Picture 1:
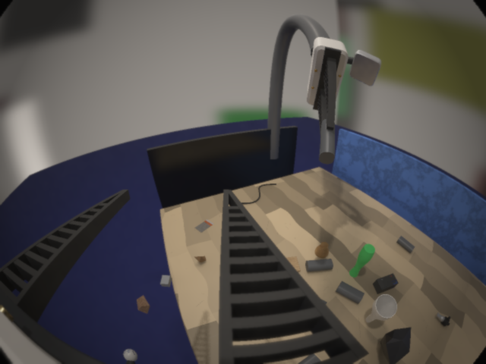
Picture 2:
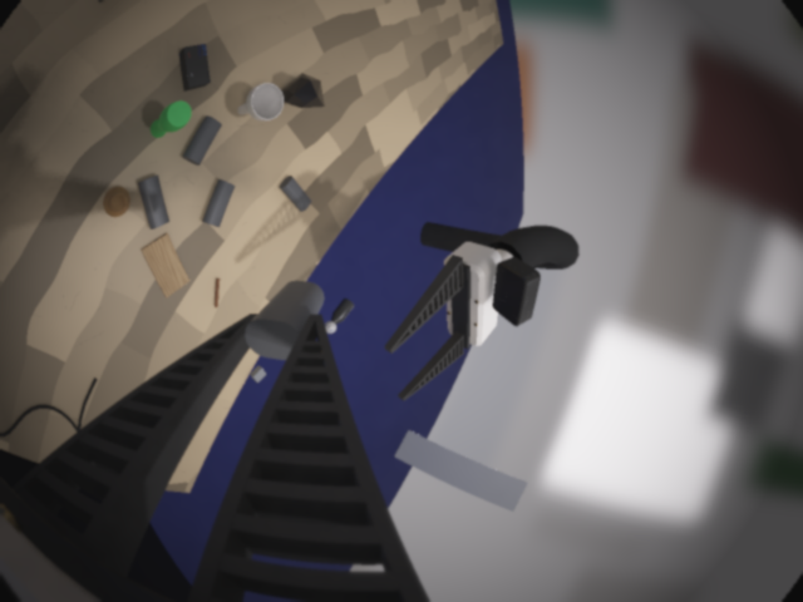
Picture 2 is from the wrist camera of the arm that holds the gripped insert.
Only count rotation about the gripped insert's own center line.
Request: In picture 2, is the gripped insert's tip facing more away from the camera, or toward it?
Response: Away

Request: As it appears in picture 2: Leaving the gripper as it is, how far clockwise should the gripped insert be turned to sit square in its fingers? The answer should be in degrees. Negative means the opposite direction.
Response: -7

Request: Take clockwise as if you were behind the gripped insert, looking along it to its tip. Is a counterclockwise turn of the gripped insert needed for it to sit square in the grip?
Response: Yes
